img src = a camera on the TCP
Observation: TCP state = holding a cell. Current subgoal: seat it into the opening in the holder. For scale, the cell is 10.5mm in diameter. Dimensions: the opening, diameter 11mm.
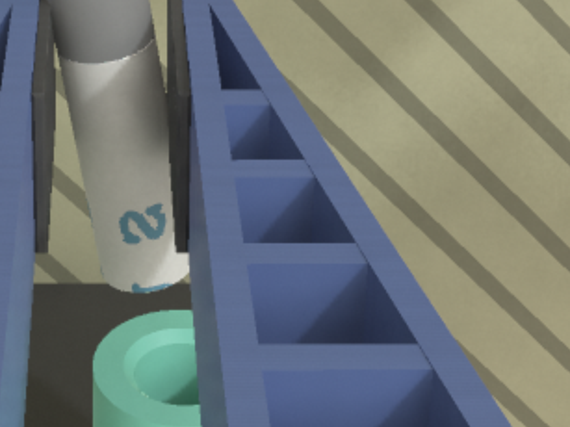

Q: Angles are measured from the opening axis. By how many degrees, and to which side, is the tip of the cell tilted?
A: 9° to the right
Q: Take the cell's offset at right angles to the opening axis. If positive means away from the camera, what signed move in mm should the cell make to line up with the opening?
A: -2 mm
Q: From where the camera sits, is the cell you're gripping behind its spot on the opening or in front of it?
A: Behind
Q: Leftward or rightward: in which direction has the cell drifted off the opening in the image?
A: Leftward
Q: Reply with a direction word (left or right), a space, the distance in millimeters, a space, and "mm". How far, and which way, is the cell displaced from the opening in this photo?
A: left 4 mm
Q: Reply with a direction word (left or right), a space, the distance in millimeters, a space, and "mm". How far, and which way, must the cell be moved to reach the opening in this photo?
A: right 4 mm
